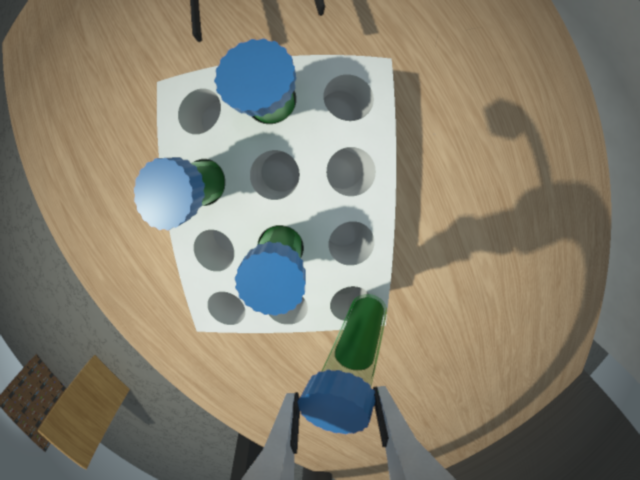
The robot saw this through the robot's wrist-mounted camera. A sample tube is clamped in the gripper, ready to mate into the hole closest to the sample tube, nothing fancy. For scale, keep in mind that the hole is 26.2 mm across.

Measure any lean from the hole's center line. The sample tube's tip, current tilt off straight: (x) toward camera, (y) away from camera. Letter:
y

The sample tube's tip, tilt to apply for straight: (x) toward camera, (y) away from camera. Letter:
x

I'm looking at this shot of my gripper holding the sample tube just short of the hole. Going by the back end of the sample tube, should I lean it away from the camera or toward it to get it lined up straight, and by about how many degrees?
Away from the camera, 8°

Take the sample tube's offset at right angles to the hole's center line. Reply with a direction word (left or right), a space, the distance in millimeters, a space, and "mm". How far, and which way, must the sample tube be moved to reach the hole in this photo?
left 10 mm

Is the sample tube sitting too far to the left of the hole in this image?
No

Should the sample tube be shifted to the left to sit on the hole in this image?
Yes

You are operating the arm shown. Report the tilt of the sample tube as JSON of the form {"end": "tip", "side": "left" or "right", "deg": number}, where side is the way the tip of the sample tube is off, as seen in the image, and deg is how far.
{"end": "tip", "side": "right", "deg": 20}

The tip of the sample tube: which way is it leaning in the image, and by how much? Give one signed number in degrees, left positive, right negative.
-20°

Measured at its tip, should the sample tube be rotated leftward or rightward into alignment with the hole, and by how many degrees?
Leftward, 20°

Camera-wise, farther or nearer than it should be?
Farther

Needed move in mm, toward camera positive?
5 mm

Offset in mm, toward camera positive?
-5 mm
